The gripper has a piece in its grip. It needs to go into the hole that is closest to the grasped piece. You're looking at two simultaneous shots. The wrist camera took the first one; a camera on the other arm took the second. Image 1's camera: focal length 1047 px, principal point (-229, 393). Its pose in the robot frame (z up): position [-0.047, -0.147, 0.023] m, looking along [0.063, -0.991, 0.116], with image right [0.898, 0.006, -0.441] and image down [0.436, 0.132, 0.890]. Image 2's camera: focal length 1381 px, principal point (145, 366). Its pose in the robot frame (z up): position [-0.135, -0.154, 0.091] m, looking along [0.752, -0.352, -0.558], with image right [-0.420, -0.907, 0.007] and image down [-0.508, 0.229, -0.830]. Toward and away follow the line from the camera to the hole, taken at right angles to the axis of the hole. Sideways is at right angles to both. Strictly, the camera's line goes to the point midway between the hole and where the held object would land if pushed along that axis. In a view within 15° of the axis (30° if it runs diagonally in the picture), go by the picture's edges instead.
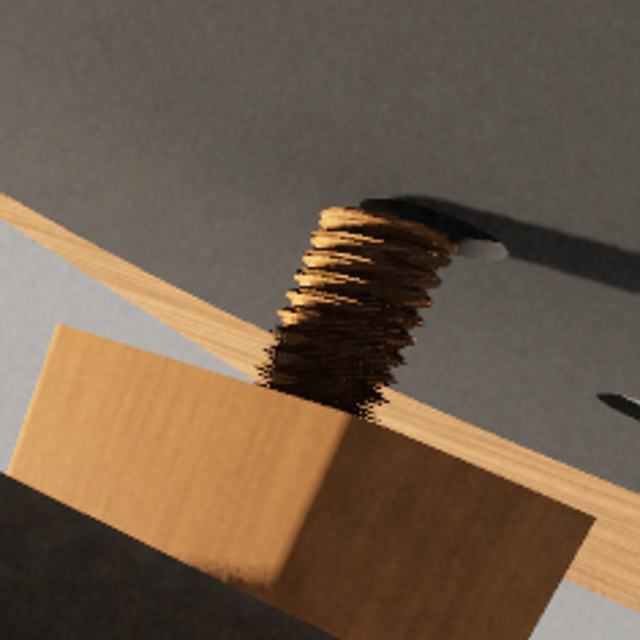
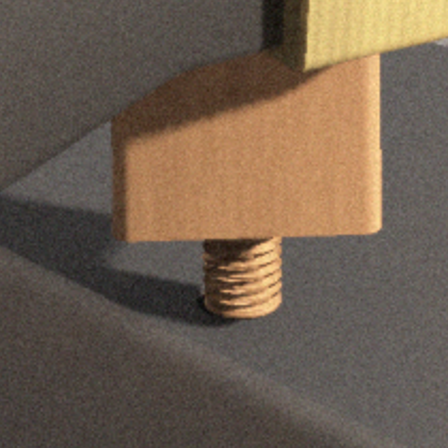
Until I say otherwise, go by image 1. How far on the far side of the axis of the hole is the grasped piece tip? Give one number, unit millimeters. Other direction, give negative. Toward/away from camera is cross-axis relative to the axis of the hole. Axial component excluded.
-2.8

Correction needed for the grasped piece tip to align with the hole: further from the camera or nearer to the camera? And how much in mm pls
Further, 2.8 mm

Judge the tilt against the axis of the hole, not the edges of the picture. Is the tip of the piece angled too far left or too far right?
Too far left
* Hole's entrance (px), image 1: (431, 229)
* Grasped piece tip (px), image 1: (388, 227)
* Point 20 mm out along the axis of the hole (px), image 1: (303, 454)
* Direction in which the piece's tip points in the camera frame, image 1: [0.35, -0.93, -0.11]
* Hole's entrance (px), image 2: (236, 298)
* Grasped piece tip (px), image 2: (242, 302)
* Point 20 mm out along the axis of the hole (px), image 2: (243, 157)
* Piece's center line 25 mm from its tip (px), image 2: (240, 112)
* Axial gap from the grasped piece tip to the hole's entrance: 1.7 mm
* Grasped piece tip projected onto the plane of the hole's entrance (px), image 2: (241, 313)
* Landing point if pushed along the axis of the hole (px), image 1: (400, 207)

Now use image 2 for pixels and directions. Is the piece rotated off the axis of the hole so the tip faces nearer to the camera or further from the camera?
Nearer

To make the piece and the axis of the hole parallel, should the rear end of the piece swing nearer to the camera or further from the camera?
Nearer
